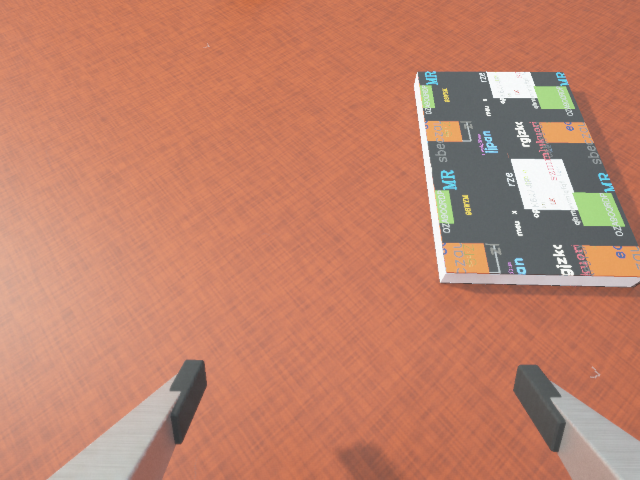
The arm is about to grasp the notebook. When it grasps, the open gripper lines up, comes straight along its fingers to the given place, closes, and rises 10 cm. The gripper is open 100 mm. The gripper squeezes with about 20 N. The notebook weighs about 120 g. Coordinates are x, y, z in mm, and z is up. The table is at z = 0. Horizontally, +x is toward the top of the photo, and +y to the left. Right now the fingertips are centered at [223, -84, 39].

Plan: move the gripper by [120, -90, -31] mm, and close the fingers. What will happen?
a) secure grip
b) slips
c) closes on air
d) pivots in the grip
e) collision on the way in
a

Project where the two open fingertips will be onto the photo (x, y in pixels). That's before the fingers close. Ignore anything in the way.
[417, 158] and [603, 159]

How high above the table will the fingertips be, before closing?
7 mm
